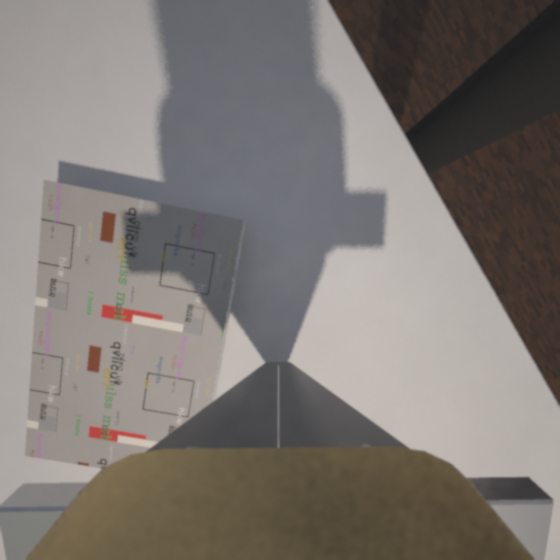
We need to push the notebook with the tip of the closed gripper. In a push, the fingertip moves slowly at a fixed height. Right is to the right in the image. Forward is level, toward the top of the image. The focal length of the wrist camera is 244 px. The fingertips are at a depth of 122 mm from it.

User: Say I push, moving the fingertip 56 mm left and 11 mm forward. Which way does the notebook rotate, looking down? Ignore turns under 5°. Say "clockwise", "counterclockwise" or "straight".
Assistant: straight

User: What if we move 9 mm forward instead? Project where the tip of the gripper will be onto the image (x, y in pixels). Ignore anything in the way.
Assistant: (278, 355)

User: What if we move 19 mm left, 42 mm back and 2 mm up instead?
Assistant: (241, 451)
